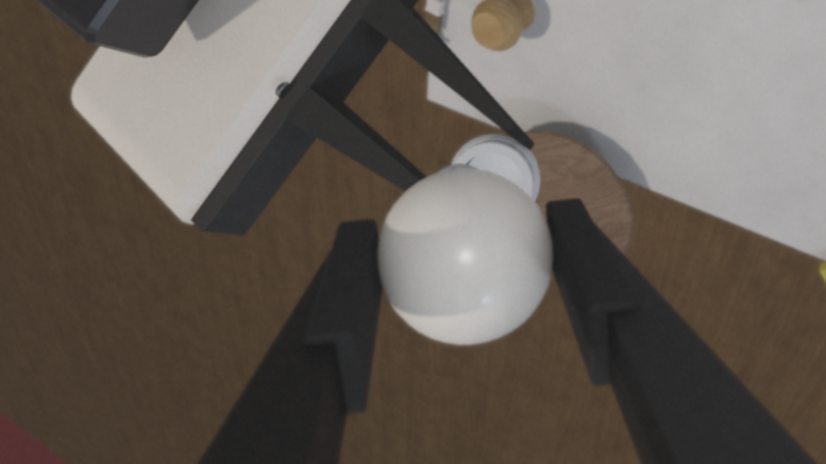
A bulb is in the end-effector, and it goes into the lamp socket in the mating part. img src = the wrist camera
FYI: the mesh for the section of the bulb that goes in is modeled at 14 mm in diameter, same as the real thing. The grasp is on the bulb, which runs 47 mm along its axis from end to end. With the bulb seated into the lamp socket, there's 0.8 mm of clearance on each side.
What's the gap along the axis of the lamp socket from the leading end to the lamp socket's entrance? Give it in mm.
Unclear from nearly end-on: roughly 12 to 30 mm. A look from the side would help.
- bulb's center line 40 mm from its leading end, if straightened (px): [433, 218]
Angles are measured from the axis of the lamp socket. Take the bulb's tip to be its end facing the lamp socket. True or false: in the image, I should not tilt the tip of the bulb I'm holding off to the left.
True
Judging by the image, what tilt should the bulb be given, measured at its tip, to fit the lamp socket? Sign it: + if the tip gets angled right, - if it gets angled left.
7.5°
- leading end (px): [459, 193]
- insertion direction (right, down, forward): [0.05, -0.09, 0.99]
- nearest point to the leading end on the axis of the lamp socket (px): [484, 193]
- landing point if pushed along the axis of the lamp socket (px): [468, 185]
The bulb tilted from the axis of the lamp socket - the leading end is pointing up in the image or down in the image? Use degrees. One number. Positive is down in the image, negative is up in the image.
-14.1
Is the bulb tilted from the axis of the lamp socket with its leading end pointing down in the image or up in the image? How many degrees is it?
up, 14.1°
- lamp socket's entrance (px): [490, 185]
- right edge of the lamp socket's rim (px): [523, 185]
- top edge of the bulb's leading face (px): [459, 163]
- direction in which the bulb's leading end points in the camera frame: [-0.09, -0.33, 0.94]
